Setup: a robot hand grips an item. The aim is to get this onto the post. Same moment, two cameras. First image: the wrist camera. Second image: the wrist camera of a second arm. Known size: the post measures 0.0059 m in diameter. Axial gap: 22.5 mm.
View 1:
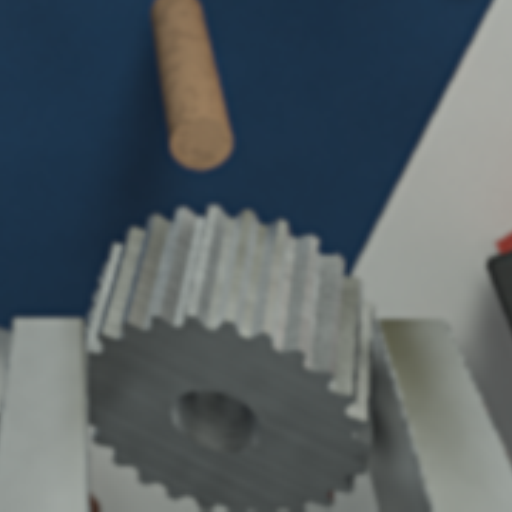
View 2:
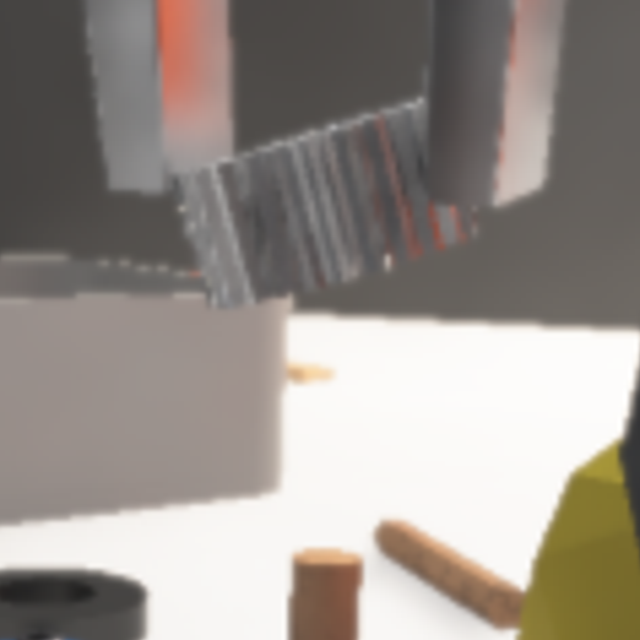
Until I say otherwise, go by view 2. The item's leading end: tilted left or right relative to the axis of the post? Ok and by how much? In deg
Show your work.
Leading end at (342, 268)
10 mm back along its center line: (307, 135)
If it were straight, that would be at (348, 129)
The difference has a component of 40.7 px left
At about 13.39 px/mm, that's 40.7 / 13.39 = 3.0 mm
Its tail end leans asin(3.0 / 10) = 17° that way, so its leading end points right
=> Right, 17 degrees
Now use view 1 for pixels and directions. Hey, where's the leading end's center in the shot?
(235, 308)
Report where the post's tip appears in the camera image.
(201, 143)
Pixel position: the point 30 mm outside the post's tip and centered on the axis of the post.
(250, 390)
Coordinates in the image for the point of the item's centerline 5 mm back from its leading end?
(226, 362)
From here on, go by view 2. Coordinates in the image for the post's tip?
(326, 556)
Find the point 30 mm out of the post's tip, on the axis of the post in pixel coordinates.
(343, 165)
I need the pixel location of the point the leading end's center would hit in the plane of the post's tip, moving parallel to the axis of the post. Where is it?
(329, 554)
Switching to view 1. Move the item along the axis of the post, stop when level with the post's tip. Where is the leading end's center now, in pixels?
(201, 138)
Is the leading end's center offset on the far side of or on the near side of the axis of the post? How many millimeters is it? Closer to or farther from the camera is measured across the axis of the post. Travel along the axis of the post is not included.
Near side, 0.6 mm
